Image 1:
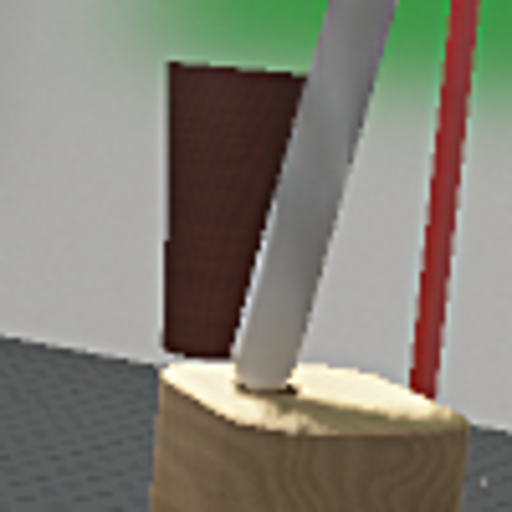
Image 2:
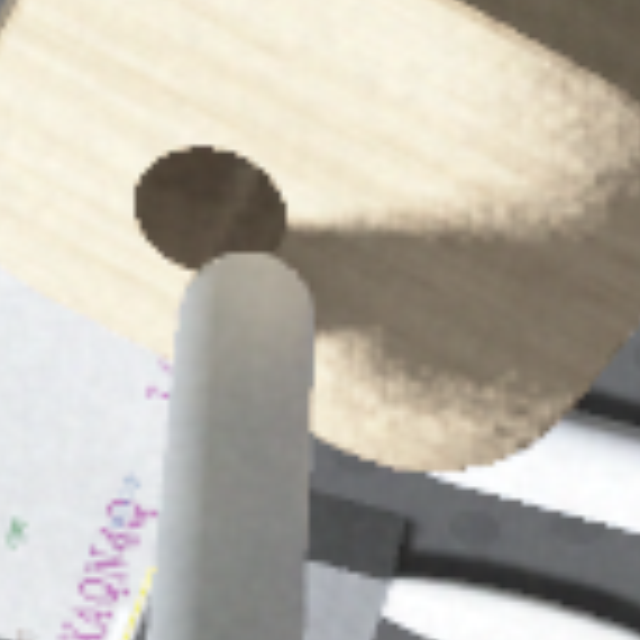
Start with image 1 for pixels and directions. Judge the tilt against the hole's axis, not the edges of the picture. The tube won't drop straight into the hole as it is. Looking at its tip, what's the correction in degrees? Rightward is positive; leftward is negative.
+10°
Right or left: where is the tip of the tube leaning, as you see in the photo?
left
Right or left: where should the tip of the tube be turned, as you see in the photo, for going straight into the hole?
right
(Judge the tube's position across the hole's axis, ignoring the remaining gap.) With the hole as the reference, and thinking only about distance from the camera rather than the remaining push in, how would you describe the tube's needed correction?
Further from the camera
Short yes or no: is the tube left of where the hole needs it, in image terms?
Yes
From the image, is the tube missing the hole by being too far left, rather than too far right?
Yes
